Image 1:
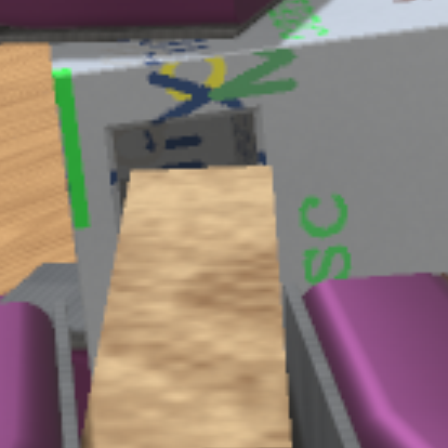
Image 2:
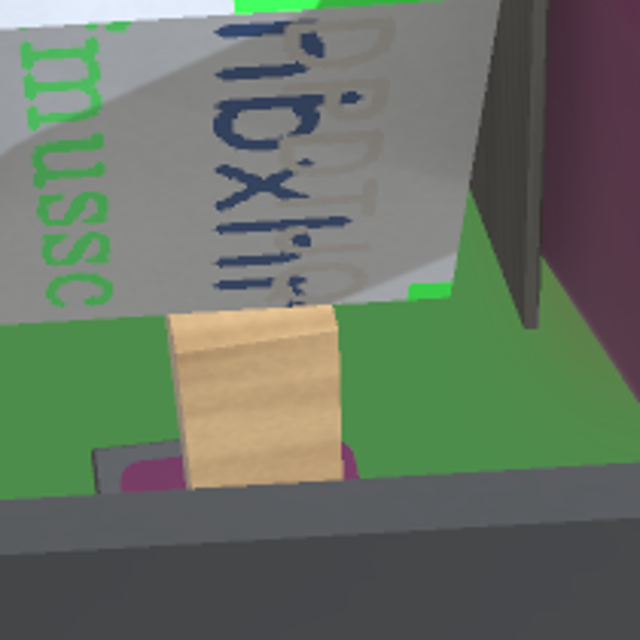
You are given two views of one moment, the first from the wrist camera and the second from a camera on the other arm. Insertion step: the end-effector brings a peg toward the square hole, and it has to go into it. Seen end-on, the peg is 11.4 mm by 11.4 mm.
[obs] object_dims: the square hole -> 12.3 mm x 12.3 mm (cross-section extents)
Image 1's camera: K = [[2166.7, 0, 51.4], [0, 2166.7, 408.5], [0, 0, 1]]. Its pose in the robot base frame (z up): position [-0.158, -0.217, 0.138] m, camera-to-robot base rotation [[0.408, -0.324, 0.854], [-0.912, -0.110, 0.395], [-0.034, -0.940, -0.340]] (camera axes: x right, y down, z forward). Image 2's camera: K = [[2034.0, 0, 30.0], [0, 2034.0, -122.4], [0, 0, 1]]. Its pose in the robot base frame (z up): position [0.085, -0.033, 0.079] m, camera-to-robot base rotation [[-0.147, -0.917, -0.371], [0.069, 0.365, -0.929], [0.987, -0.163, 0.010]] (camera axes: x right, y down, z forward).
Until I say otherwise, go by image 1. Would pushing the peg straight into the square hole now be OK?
No. Tilt the peg's back end 5° right and 4° to the far side, pivoting on its tip. Turn it 4° counterclockwise, as seen from its back end. Then push it straight in.
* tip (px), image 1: (203, 236)
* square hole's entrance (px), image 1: (190, 191)
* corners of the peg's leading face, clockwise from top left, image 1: (130, 171), (271, 165), (275, 300), (137, 304)
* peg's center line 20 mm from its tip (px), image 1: (200, 308)
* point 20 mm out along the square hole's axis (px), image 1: (211, 264)
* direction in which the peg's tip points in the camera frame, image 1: [0.08, -0.34, 0.94]
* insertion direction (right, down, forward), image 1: [-0.02, -0.38, 0.92]
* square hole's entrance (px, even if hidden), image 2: (244, 170)
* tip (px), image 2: (243, 276)
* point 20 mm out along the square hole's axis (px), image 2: (240, 325)
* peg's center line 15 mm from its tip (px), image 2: (252, 396)
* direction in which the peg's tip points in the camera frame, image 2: [-0.12, -0.74, -0.66]
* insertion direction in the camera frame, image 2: [-0.06, -0.68, -0.73]
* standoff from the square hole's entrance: 13 mm
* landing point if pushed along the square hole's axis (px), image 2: (246, 170)
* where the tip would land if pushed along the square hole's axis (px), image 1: (190, 189)
